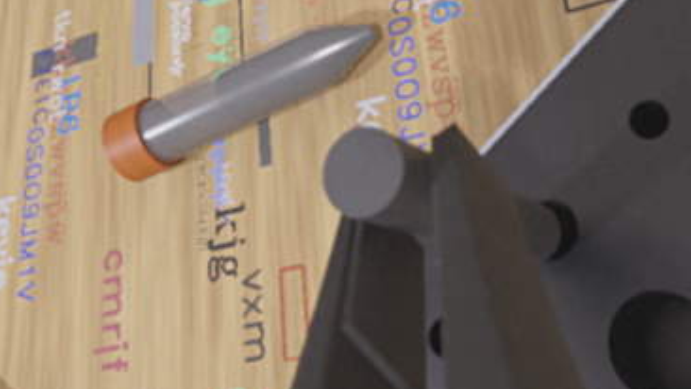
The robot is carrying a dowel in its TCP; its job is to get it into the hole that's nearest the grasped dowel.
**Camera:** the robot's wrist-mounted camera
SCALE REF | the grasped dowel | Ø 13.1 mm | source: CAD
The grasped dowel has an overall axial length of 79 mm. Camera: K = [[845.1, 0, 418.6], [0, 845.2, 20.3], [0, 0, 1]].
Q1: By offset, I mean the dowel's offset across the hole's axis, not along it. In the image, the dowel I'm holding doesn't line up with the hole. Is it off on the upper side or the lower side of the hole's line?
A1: lower
